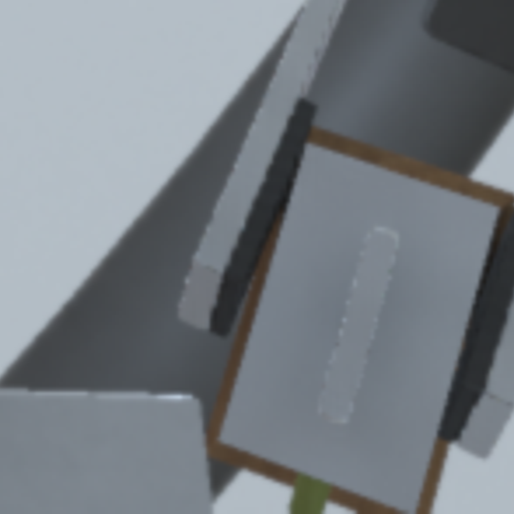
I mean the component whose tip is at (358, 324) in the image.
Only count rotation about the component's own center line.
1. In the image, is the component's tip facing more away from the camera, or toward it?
toward

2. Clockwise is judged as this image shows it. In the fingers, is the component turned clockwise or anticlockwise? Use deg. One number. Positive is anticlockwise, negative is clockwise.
4.7
